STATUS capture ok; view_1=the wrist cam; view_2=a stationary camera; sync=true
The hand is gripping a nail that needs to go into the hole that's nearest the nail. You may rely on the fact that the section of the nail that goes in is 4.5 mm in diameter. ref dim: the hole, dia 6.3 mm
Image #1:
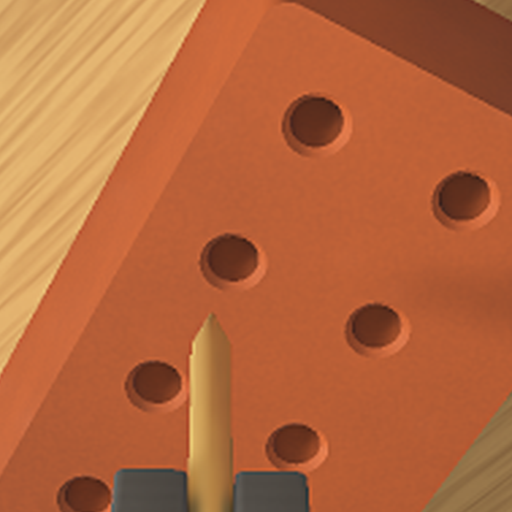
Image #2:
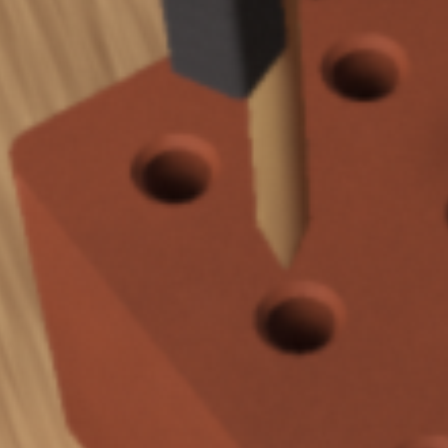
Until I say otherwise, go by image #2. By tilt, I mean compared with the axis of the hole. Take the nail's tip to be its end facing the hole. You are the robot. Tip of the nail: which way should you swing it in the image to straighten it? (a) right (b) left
a
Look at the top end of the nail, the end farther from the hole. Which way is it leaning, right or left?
Right
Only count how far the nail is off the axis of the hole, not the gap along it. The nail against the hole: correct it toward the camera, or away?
away
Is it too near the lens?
Yes
